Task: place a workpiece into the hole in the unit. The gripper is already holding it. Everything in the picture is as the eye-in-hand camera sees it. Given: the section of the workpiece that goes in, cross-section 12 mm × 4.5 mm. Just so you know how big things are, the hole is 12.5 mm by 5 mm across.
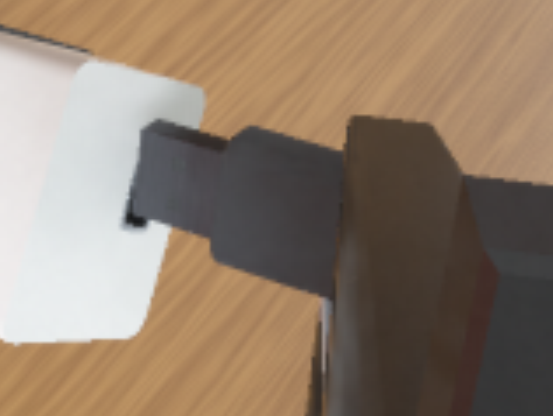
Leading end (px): (144, 166)
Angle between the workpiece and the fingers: 67.1 degrees
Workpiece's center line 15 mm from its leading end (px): (251, 199)
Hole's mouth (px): (147, 179)
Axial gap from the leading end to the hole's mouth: 1 mm
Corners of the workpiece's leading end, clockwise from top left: (140, 128), (157, 117), (148, 202), (131, 214)

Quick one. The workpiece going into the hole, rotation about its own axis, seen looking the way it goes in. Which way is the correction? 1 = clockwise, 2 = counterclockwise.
1

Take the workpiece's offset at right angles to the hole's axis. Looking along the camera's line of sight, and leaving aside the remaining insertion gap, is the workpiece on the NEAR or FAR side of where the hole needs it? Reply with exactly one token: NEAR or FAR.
NEAR
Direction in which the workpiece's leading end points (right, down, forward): [-0.91, -0.25, 0.32]

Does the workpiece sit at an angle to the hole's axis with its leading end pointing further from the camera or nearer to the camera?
Nearer
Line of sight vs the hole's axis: 55.4 degrees
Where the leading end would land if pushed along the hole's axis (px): (138, 164)

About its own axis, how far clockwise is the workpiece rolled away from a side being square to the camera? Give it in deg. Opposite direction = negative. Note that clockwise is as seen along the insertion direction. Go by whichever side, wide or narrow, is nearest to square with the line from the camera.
-27.6
